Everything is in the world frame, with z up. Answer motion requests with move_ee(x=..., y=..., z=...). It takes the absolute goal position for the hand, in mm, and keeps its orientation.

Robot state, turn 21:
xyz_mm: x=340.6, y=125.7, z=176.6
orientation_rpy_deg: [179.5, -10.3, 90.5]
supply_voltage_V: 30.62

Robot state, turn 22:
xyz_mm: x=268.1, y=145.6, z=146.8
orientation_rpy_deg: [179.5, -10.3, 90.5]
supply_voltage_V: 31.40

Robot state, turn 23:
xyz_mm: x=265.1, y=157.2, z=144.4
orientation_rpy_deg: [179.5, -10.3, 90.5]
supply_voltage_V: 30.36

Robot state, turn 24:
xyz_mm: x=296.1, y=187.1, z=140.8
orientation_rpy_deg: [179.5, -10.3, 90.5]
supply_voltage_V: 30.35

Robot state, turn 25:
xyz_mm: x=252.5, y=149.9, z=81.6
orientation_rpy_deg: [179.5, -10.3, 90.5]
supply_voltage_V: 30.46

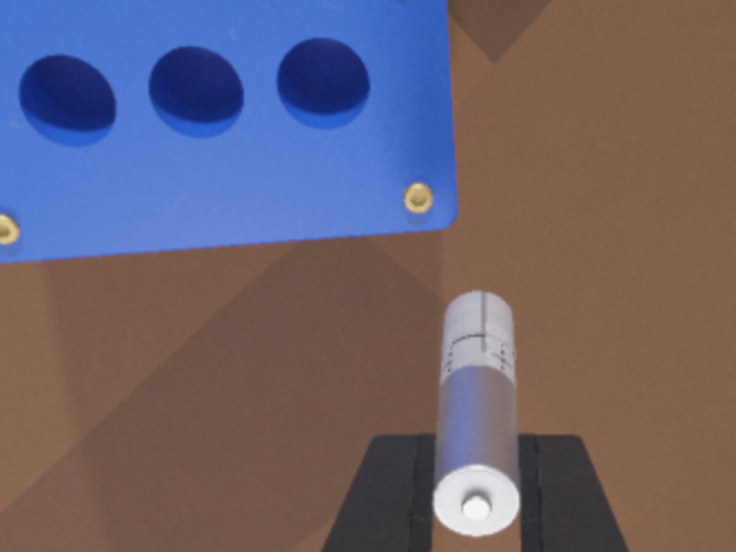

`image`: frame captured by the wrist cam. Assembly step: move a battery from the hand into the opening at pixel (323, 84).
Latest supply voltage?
30.46 V
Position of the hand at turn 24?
x=296.1, y=187.1, z=140.8
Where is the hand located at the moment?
x=252.5, y=149.9, z=81.6
